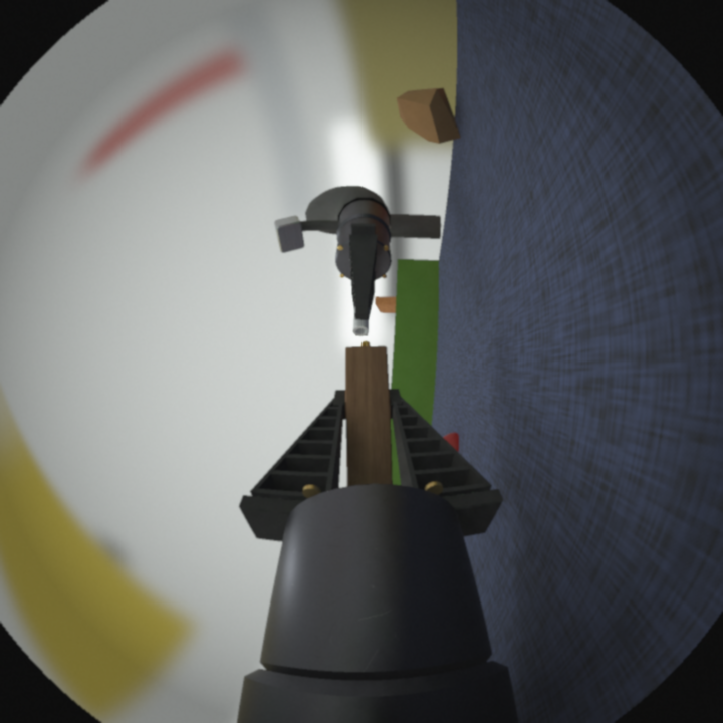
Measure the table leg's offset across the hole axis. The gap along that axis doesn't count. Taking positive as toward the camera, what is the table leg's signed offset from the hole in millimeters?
+14.1 mm
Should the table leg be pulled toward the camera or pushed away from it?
pushed
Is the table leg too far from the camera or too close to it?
Too close to the camera, by 14.1 mm.
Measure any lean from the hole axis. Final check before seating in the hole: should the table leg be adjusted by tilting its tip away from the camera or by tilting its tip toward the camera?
It should be adjusted by tilting its tip 2° toward the camera.
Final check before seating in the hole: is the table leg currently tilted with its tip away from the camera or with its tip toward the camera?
It is tilted with its tip 2° away from the camera.
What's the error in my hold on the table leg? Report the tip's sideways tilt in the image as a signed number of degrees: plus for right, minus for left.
-2°
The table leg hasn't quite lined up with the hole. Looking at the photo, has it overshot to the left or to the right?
It has overshot to the right.
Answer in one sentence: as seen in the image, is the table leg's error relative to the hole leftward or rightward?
Its error is rightward.
